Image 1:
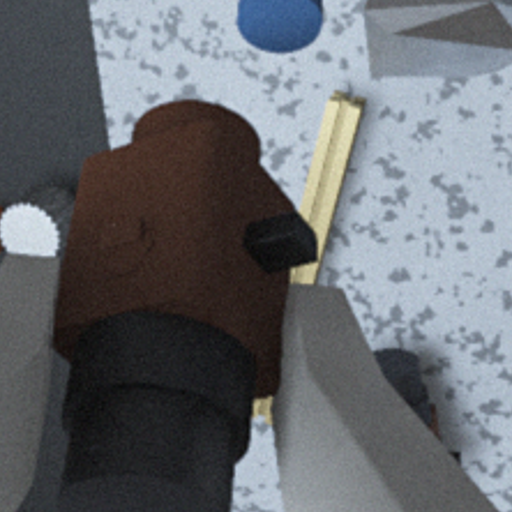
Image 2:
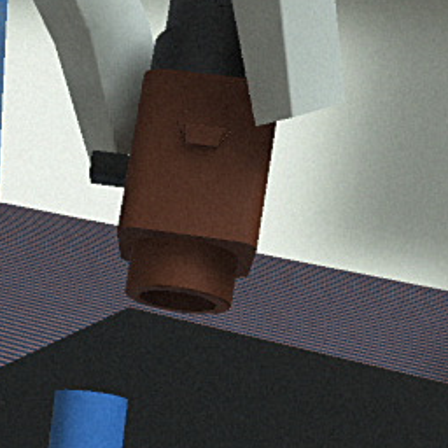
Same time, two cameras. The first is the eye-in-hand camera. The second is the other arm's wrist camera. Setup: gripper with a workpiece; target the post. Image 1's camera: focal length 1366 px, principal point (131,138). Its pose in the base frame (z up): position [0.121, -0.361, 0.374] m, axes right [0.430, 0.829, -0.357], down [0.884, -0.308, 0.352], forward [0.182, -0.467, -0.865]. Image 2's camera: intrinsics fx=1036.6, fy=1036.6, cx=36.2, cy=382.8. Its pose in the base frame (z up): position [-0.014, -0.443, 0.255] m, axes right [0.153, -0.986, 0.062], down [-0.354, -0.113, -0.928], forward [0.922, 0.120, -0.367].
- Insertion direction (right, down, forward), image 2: [-0.13, 0.98, -0.12]
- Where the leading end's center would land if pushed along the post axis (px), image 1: (205,53)
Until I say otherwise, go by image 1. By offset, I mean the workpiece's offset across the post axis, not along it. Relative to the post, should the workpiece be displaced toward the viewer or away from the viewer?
Toward the viewer
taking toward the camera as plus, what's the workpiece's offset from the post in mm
-7 mm
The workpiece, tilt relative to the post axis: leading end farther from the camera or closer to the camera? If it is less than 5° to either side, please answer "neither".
neither
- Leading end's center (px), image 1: (196,142)
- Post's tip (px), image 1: (279,22)
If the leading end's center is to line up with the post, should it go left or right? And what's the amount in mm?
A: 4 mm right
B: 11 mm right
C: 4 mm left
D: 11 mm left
B
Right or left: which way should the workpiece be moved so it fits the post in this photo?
right
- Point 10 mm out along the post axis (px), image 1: (277,70)
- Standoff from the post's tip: 18 mm
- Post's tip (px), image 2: (91,396)
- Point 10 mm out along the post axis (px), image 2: (98,339)
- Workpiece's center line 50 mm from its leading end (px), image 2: (221,32)
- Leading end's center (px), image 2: (177,301)
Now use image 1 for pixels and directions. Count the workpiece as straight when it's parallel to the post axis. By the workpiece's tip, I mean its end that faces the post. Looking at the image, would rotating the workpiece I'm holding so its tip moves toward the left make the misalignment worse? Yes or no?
No
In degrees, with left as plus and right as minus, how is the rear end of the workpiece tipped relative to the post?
+2°
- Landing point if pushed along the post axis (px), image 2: (165,404)
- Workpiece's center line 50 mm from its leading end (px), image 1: (150,462)
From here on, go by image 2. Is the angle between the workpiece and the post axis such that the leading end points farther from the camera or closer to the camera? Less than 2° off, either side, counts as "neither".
neither
